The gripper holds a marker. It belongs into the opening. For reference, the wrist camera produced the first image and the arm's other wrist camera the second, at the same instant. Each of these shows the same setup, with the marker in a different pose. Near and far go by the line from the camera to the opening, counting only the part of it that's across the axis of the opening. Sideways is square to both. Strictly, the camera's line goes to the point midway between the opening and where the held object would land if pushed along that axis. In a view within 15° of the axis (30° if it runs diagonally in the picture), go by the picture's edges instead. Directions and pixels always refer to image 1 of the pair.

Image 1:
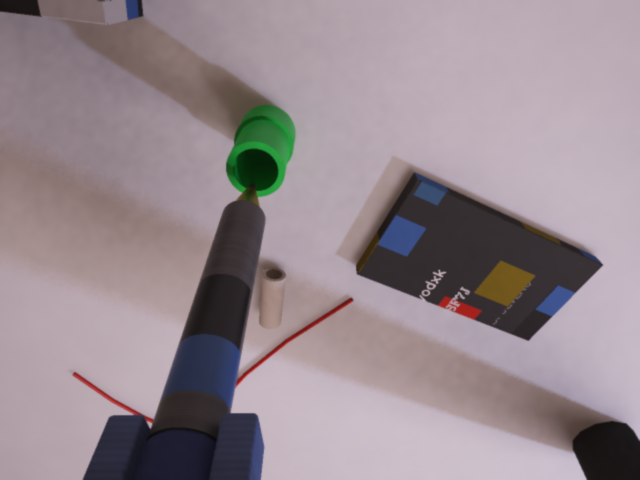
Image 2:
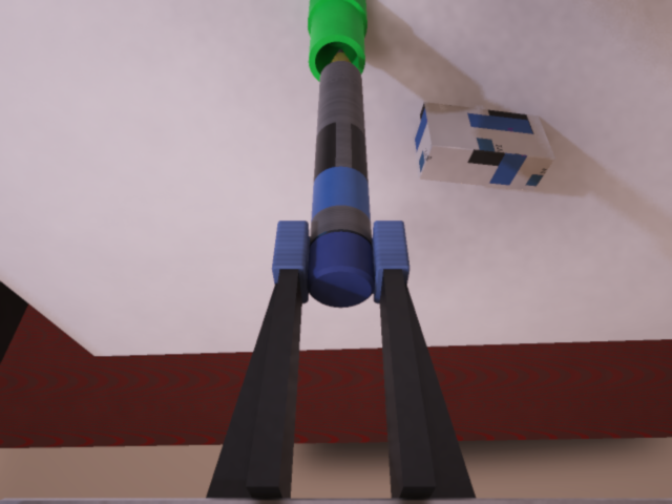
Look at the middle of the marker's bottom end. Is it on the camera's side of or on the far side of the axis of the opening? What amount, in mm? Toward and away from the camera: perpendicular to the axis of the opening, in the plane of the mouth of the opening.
6.6 mm to the far side
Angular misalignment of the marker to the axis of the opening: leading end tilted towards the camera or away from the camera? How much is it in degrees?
4.9° towards
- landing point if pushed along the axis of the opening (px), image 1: (253, 183)

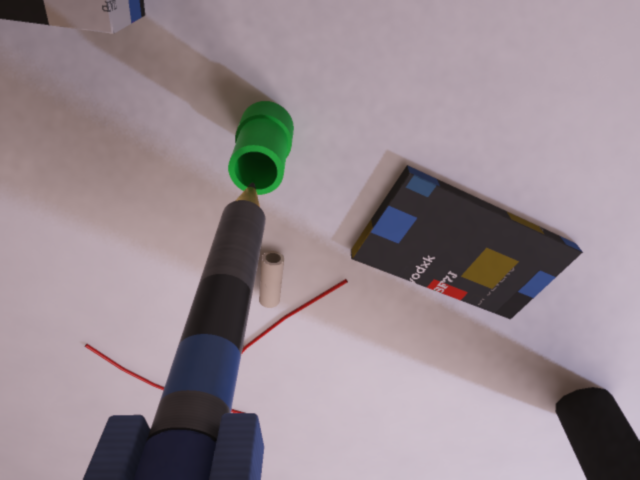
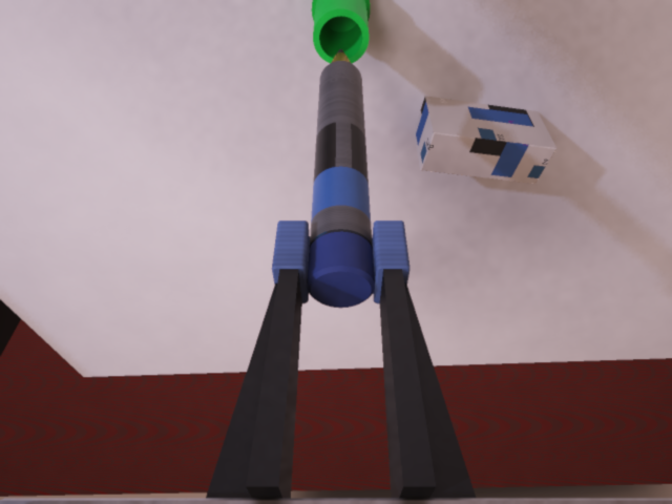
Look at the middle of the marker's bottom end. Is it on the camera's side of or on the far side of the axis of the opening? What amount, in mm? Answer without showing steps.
0.0 mm
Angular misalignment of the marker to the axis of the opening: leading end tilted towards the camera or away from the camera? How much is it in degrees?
0.0°
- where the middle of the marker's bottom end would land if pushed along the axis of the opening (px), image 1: (256, 171)

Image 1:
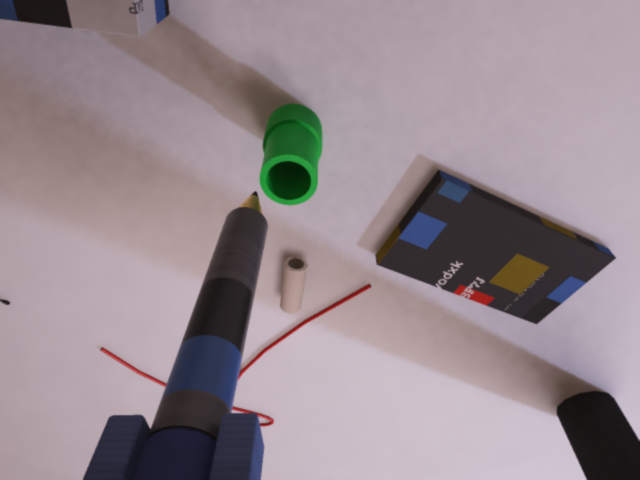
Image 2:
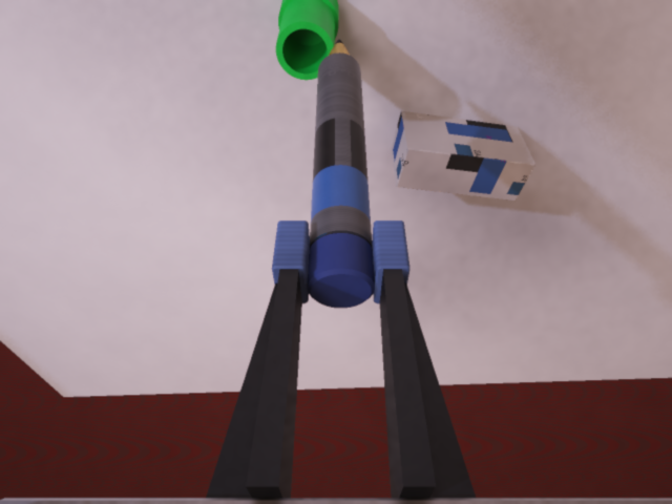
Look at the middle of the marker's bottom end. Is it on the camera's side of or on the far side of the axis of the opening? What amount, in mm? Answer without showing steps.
8.9 mm to the far side
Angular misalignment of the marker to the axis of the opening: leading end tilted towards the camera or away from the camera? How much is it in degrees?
3.7° away
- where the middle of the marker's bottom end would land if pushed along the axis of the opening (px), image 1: (255, 191)

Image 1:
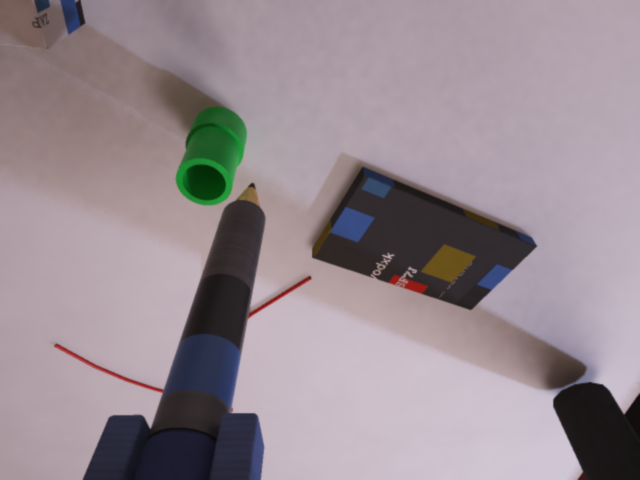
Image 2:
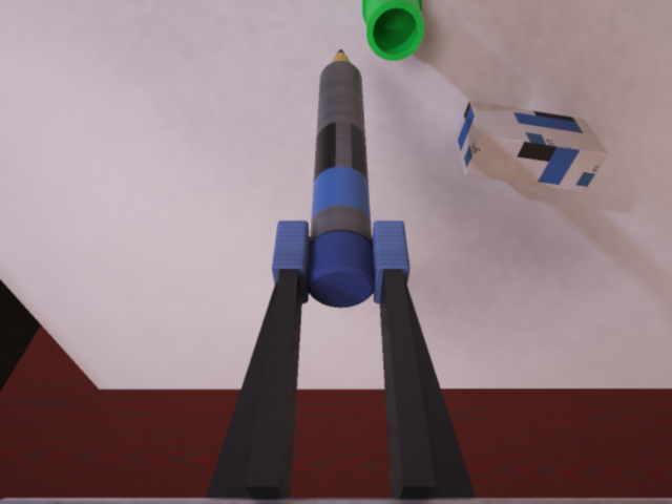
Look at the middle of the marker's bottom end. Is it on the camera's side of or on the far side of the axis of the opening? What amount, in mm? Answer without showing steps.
13.1 mm to the camera's side
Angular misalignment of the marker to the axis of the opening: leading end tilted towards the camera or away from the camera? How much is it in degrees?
2.4° away
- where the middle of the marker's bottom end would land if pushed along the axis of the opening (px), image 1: (254, 172)

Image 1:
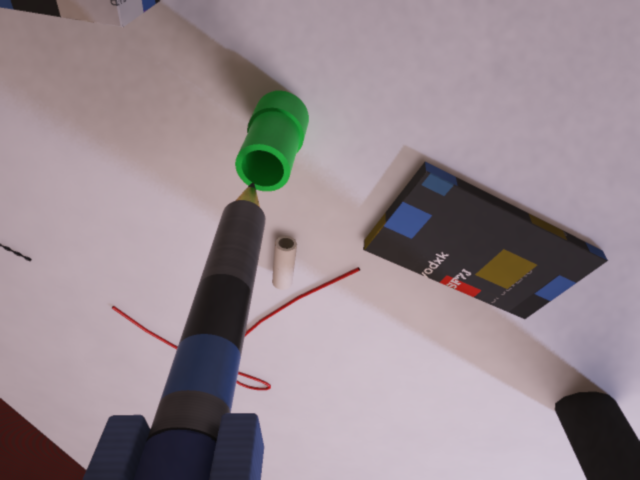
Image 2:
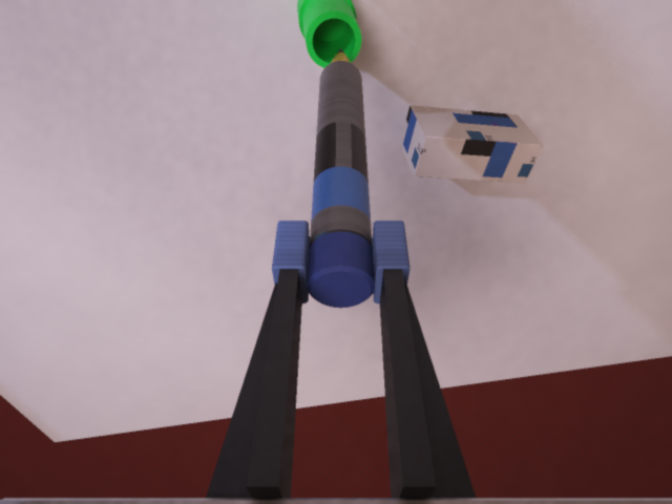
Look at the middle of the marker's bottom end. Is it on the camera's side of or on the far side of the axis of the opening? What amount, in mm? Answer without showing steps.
0.8 mm to the far side
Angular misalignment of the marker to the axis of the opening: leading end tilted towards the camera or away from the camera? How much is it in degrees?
7.7° away
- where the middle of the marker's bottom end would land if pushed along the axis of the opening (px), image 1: (258, 168)
